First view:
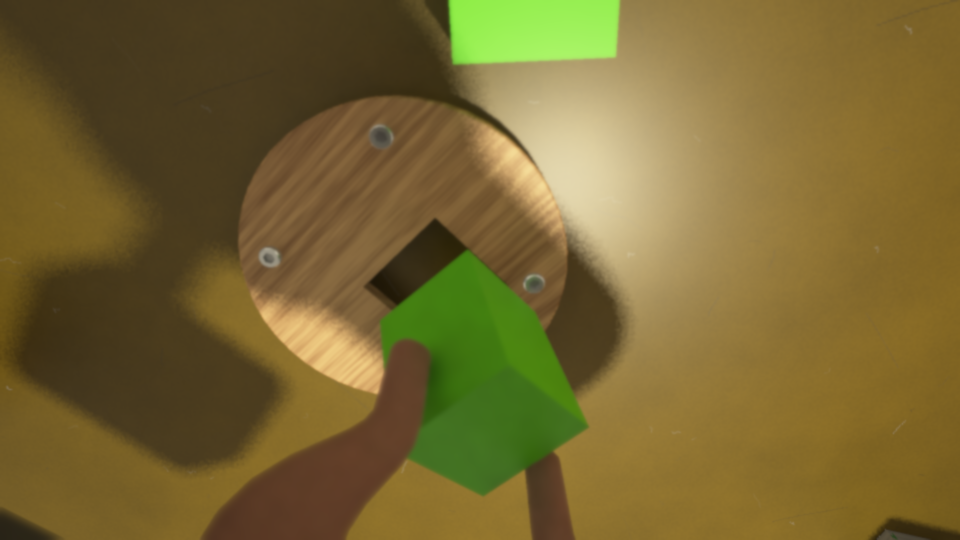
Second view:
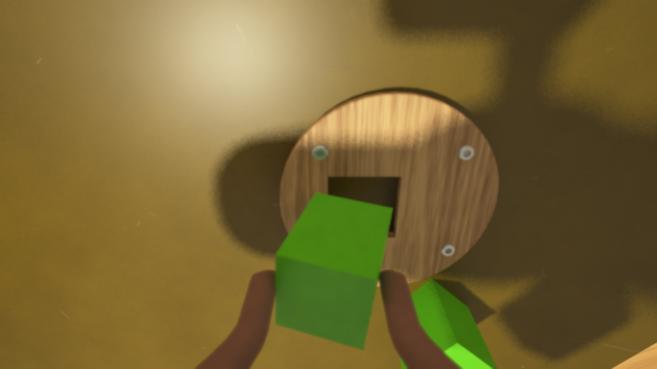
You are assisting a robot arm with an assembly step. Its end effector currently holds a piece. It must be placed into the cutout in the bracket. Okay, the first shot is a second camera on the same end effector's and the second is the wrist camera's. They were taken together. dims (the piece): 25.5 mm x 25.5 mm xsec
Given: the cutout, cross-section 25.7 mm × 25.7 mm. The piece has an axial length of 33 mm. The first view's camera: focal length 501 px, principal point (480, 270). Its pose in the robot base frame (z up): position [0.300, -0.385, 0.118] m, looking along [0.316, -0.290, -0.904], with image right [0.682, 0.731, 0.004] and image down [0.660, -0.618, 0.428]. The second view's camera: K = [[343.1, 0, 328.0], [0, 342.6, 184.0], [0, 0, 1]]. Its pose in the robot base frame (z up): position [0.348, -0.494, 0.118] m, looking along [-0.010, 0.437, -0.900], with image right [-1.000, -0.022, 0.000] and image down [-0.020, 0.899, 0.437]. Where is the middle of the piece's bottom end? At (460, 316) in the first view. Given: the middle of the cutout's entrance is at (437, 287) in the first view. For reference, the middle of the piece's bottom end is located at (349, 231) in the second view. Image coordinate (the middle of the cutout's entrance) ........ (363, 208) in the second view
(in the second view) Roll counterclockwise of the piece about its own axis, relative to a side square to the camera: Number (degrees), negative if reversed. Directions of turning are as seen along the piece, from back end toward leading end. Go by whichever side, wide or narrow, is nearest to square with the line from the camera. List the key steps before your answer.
Across its leading end, its midline runs from (313, 223) to (386, 240)
Square to the camera, that would run from (314, 218) to (384, 246)
So it's rolled about 11° counterclockwise
=> 11

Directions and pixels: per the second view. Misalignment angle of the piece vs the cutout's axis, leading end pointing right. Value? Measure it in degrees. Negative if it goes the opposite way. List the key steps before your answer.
Leading end at (349, 231)
30 mm back along its center line: (324, 295)
If it were straight, that would be at (355, 296)
The difference has a component of 30.8 px left
At about 3.78 px/mm, that's 30.8 / 3.78 = 8.1 mm
Its back end leans asin(8.1 / 30) = 16° that way, so its leading end points right
=> 16

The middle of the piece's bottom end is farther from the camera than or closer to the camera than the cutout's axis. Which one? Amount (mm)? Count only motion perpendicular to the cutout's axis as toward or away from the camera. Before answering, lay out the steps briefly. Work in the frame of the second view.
The second view: leading end at (349, 231), cutout at (363, 208)
The first view: leading end at (460, 316), cutout at (437, 287)
Let g be the gap along the axis, d the offset away from the second view's camera, and s the offset to the right in the second view
s ≈ -5.9 mm
In the second view it looks 7.0 mm out along the axis: 0.51 g + 0.86 d + 0.04 s = 7.0
In the first view it looks 5.6 mm out along the axis: 0.47 g - 0.79 d - 0.4 s = 5.6
Solving: g = 10.5 mm, d = 2.2 mm
=> farther, 2.2 mm

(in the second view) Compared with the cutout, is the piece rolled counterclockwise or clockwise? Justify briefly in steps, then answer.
Across its leading end, its midline runs from (313, 223) to (386, 240)
Matched to the cutout, that would run from (313, 226) to (386, 237)
So it's rolled about 5° clockwise
=> clockwise
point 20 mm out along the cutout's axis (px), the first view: (430, 331)
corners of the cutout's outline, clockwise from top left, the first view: (362, 286), (435, 217), (511, 288), (438, 349)
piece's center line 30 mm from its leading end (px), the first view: (490, 423)
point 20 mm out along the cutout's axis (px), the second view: (368, 240)
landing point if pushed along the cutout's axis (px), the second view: (347, 215)
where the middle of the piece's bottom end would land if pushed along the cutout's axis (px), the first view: (461, 294)

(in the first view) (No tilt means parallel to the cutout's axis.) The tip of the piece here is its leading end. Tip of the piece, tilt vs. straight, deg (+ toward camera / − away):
9°

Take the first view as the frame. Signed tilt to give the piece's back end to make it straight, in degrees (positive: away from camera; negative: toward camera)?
-9°
